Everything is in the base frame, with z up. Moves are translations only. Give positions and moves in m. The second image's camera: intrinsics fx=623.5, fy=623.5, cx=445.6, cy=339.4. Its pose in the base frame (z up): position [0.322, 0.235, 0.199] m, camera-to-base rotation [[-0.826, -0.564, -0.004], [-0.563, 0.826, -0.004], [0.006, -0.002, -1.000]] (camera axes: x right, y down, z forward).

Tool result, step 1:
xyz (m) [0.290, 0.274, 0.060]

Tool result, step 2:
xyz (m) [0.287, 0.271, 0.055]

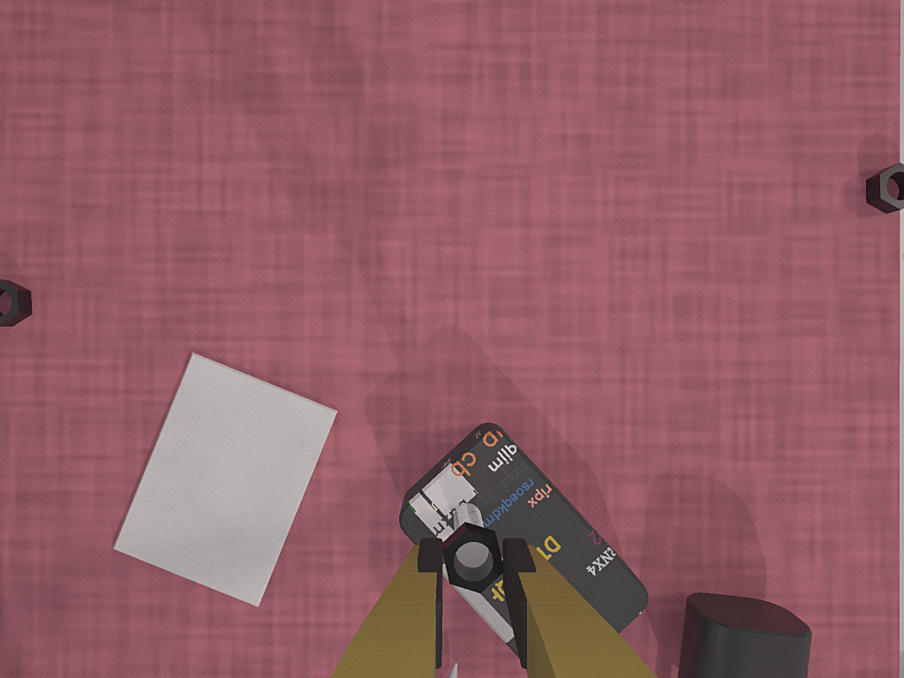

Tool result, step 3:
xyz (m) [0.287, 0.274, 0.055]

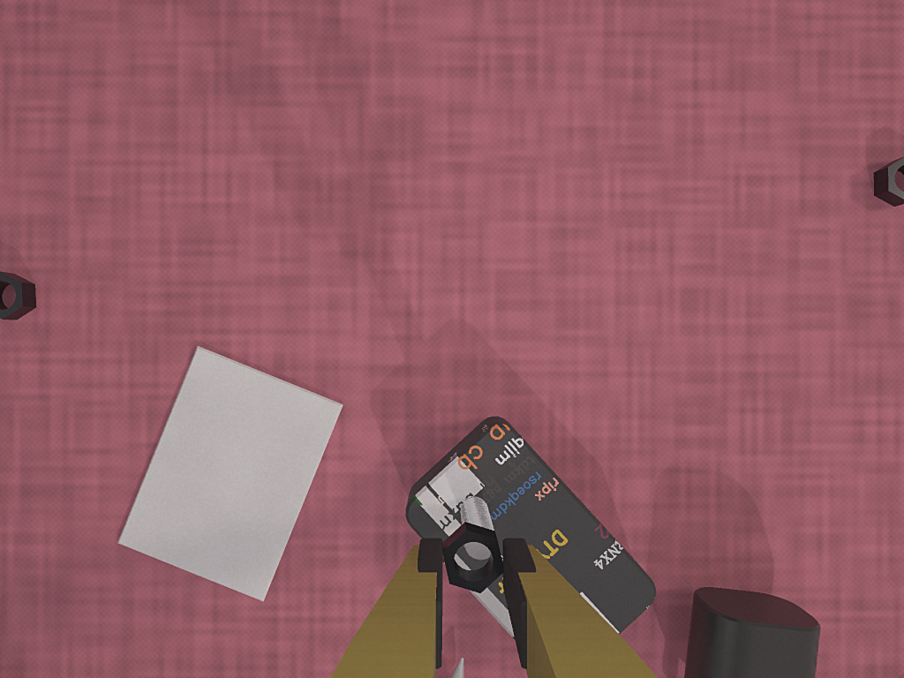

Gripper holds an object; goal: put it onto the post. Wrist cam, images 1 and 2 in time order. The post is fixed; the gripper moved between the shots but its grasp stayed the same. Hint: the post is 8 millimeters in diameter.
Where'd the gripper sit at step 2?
[0.287, 0.271, 0.055]

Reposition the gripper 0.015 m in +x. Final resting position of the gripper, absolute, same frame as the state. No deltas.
[0.302, 0.274, 0.055]
